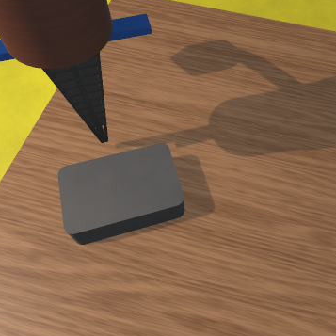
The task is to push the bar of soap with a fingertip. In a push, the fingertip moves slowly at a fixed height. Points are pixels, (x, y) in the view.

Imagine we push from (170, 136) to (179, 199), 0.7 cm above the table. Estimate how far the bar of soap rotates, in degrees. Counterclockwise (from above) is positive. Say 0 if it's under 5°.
-32
